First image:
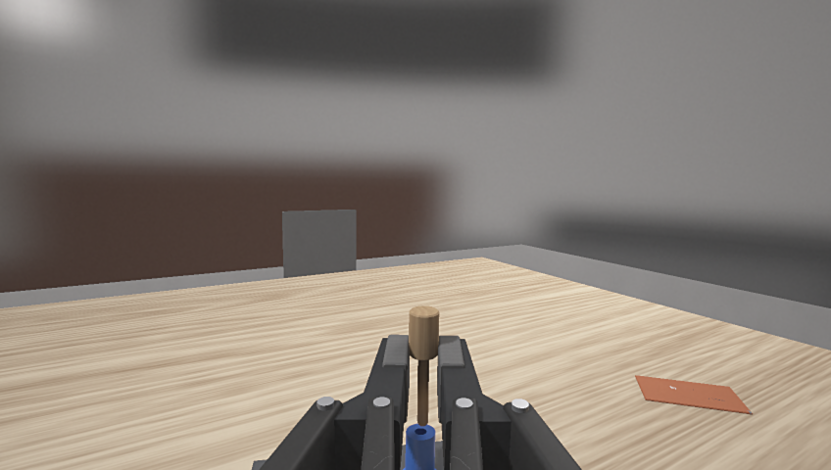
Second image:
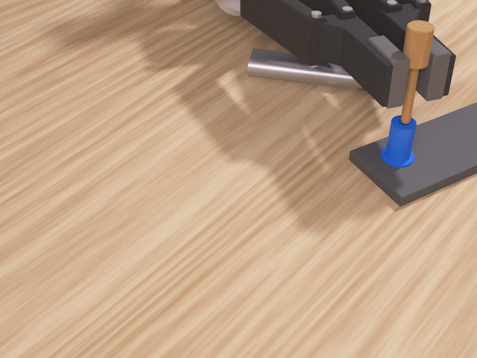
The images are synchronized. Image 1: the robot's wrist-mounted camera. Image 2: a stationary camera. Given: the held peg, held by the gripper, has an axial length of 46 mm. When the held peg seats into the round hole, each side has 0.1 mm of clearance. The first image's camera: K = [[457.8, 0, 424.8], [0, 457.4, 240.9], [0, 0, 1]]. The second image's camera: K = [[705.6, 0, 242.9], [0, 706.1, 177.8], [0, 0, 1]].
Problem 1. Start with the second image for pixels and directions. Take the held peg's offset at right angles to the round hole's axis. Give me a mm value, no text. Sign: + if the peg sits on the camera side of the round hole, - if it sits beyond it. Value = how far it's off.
2.1
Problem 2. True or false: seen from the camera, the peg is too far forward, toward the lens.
True
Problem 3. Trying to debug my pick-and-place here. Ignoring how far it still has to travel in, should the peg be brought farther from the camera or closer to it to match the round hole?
Farther
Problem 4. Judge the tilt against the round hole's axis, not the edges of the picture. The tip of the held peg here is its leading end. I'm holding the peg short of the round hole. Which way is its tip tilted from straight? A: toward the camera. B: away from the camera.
A
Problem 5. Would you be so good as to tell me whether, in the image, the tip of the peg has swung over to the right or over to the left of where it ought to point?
It has swung 2° over to the right.
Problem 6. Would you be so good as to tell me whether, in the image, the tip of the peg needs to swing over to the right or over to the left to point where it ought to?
It needs to swing 2° over to the left.
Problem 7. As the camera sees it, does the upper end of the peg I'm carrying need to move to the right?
Yes
